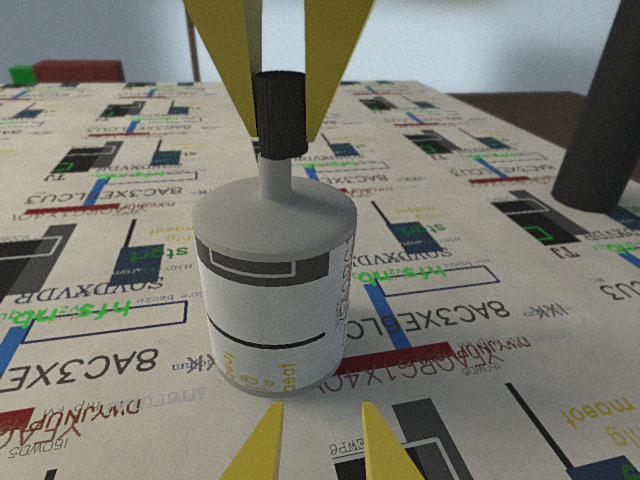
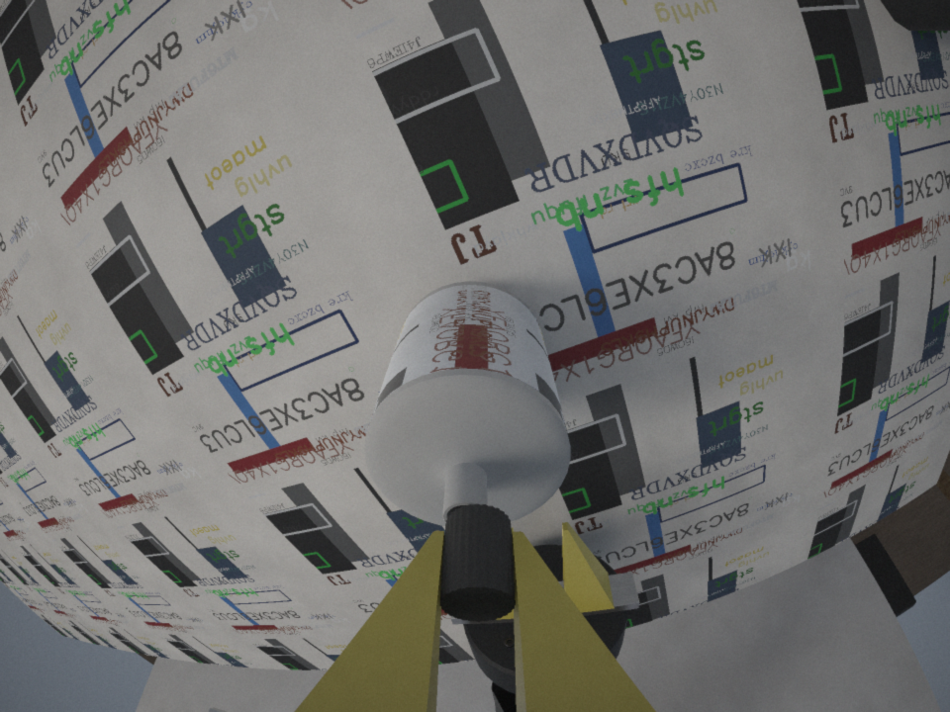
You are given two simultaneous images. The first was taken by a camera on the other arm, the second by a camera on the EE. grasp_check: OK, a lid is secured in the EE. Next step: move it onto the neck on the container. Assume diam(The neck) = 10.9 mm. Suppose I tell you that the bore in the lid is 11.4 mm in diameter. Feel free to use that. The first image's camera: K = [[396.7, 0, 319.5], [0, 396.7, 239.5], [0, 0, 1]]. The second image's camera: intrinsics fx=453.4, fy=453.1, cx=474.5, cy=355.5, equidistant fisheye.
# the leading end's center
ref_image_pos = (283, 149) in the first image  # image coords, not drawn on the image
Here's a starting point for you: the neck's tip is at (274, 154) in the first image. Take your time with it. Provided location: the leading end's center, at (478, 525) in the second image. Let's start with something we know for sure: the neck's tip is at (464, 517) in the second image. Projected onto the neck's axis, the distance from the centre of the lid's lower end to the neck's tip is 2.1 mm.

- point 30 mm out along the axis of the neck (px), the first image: (271, 53)
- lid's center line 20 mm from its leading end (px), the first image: (282, 83)
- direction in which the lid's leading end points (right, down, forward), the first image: [-0.03, 0.84, 0.54]
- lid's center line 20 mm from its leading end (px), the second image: (477, 596)
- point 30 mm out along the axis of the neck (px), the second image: (461, 626)
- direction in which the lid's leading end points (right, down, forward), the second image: [0.01, -0.49, 0.87]
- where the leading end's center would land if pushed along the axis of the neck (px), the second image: (478, 518)
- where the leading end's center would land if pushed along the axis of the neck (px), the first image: (283, 155)
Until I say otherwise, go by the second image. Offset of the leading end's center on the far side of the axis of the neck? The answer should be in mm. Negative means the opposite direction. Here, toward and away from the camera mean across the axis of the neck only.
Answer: 0.4
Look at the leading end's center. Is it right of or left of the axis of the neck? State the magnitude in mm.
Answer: right, 3.2 mm
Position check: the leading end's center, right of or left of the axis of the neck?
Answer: right
